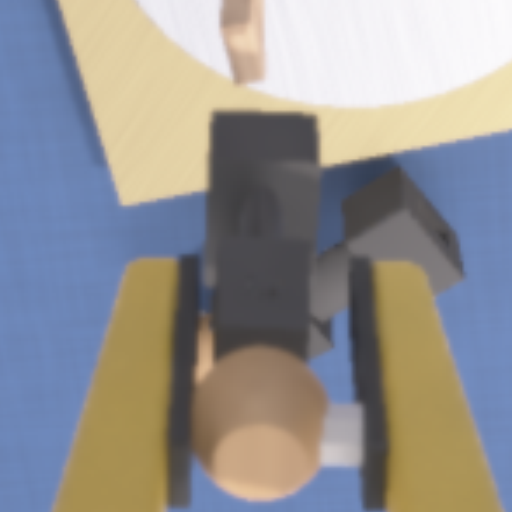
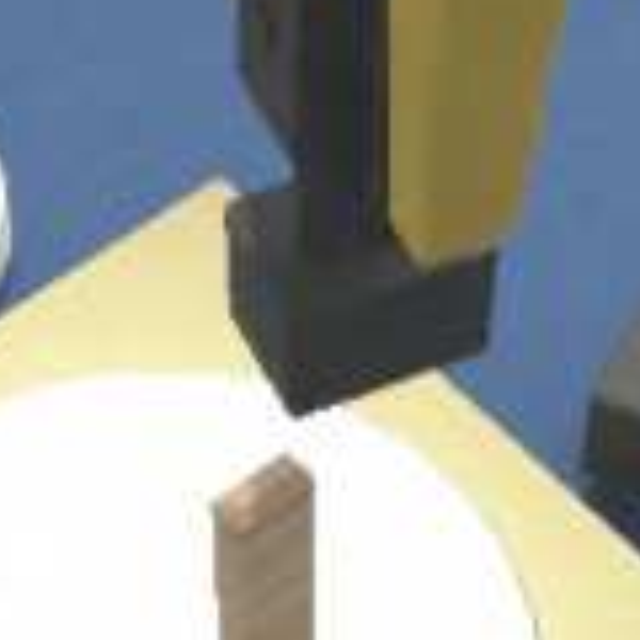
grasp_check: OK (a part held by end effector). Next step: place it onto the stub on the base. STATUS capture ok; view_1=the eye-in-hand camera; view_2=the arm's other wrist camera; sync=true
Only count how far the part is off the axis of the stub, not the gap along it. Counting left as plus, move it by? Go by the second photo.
6.8 mm
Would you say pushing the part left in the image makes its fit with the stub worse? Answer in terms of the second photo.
No
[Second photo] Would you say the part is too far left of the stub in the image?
No
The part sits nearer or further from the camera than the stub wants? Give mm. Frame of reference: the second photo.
Further, 5.7 mm.
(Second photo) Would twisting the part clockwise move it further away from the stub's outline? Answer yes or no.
Yes
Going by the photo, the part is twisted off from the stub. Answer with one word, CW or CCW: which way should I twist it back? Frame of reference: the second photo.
CCW
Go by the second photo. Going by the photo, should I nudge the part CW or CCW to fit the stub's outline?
Nudge it 16° CCW.
